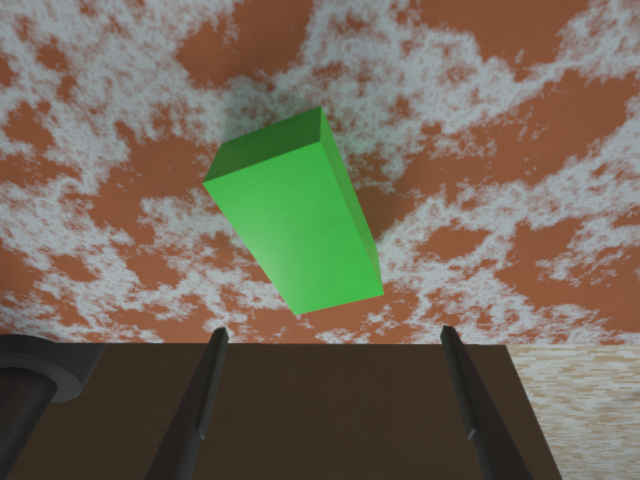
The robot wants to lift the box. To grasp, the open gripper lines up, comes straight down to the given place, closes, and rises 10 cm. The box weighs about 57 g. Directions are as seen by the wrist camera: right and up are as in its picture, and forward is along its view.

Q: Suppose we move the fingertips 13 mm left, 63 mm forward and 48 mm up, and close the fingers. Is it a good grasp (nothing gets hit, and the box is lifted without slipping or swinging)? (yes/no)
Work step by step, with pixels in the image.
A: Open fingertips: (233, 218) and (381, 215)
Their height above the table: 16 mm
Way in: clear.
The fingers overlap it by 23 mm from their tips.
Width at the pads: 62 mm
Once gripped, the pads press on it about 20° from head-on.
Weight: about 57 g
Center of mass: (306, 222), 1 mm horizontally from the middle of where it's gripped
The pads can hold that.
Answer: yes

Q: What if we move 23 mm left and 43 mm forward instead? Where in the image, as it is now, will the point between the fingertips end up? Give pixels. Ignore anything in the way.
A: (284, 310)

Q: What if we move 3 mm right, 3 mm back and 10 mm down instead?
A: (341, 358)

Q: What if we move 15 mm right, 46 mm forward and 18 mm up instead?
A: (359, 273)

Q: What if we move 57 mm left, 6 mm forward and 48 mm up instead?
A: (192, 208)

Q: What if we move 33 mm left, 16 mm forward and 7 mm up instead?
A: (256, 304)

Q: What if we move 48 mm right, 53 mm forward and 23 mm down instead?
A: (419, 349)

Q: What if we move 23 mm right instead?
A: (392, 331)

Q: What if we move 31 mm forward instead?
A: (331, 315)
